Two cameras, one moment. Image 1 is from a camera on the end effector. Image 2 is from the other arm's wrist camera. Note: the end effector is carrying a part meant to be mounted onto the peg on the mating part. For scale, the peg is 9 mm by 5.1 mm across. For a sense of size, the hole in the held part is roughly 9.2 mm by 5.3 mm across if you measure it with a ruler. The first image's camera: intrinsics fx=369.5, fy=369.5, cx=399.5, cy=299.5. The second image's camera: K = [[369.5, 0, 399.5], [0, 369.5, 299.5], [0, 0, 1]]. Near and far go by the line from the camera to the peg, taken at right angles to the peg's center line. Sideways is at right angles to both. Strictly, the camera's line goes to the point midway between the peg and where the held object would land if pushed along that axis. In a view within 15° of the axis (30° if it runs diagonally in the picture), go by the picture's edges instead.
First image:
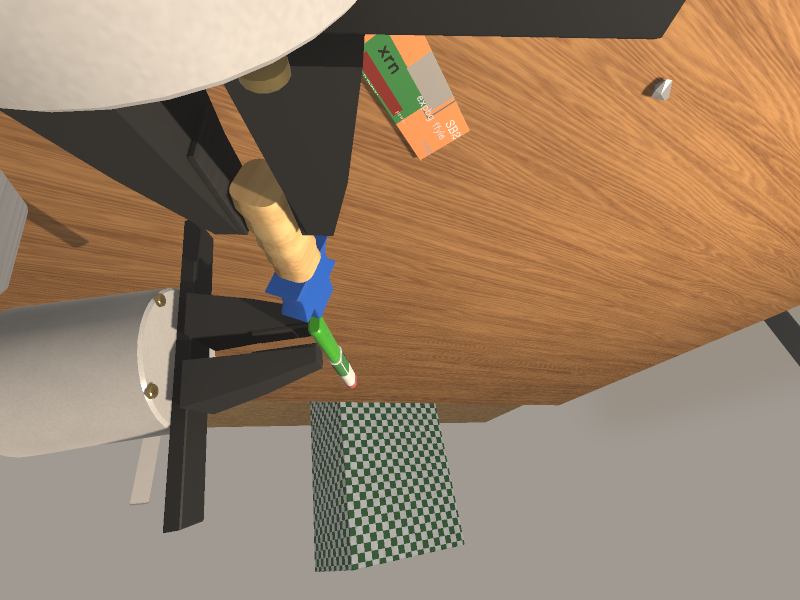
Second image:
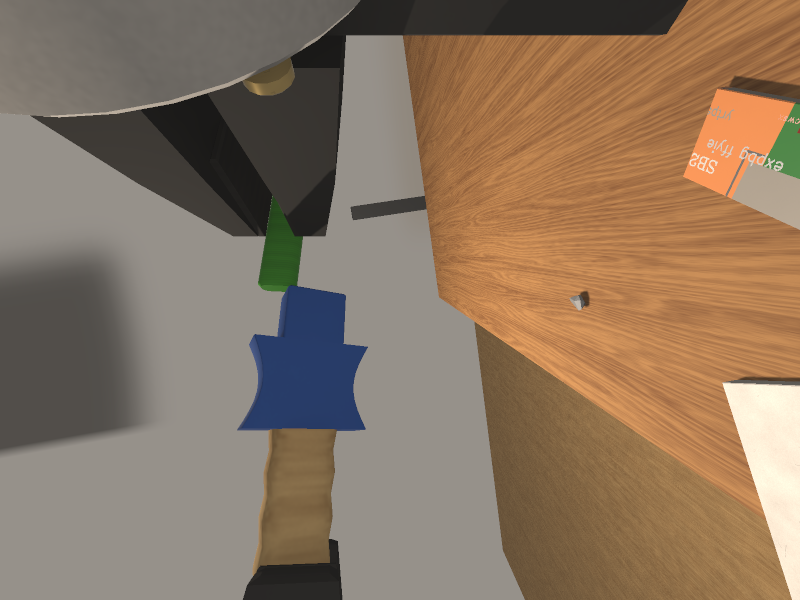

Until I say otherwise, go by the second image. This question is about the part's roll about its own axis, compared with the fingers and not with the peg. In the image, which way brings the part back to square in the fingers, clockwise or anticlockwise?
anticlockwise

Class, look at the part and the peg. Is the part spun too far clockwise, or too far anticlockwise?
clockwise

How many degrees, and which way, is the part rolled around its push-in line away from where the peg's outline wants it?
21° clockwise.

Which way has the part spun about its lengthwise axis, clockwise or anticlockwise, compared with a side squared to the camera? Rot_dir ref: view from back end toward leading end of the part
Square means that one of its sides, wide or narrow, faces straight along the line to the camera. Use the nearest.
clockwise

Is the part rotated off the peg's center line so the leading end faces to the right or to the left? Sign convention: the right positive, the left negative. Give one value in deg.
-1
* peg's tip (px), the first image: [314, 322]
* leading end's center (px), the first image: [315, 300]
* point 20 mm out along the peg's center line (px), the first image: [302, 303]
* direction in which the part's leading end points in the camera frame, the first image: [-0.03, 0.39, 0.92]
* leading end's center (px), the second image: [313, 296]
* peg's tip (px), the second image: [277, 288]
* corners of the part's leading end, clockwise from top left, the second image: [289, 284], [346, 294], [334, 306], [281, 298]
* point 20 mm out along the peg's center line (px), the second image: [265, 372]
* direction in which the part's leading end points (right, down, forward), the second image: [-0.01, -0.93, 0.36]
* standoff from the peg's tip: 1.4 mm
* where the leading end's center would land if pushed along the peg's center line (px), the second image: [314, 290]
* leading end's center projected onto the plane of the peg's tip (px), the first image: [316, 301]
